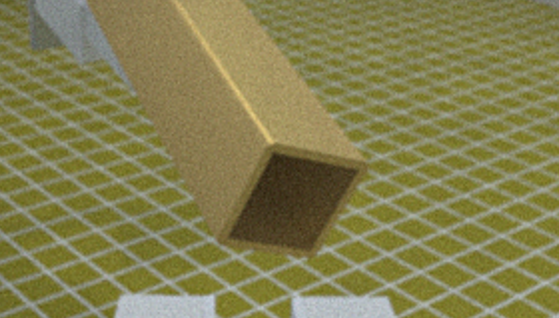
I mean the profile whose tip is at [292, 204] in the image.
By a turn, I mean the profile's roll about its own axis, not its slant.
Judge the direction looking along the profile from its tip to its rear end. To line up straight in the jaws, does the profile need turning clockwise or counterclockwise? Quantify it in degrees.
21.4 degrees counterclockwise
